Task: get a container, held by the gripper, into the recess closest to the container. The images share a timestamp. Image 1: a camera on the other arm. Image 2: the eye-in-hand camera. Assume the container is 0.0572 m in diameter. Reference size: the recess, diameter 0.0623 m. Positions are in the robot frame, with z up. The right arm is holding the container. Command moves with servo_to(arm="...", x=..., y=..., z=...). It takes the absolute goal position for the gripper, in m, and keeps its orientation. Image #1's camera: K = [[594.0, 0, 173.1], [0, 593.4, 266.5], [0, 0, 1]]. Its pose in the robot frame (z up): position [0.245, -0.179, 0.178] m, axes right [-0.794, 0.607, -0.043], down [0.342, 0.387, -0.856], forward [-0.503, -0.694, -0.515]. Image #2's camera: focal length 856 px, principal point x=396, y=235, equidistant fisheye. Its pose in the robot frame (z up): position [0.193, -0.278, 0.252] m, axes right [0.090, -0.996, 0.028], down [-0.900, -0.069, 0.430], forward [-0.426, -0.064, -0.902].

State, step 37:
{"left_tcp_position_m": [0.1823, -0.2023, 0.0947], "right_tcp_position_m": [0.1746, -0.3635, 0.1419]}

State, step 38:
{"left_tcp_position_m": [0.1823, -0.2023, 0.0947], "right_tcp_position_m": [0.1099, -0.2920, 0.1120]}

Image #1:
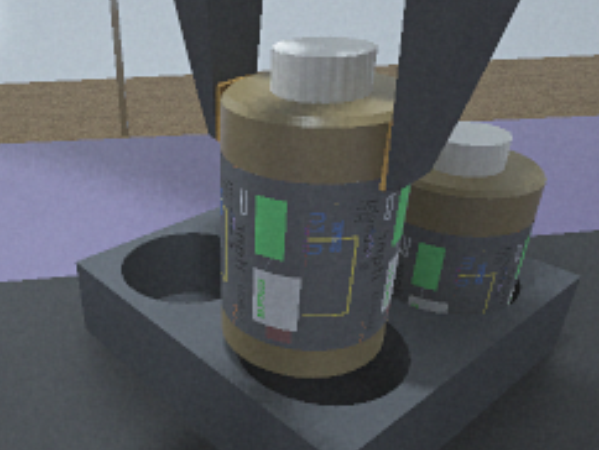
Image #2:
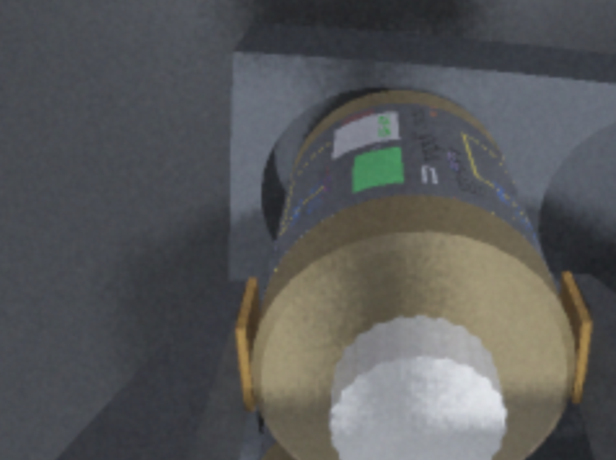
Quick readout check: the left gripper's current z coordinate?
0.0947
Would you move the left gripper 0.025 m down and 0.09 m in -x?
servo_to(arm="left", x=0.0923, y=-0.2023, z=0.0697)
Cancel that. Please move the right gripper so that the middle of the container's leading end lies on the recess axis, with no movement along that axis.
servo_to(arm="right", x=0.1051, y=-0.2861, z=0.1120)
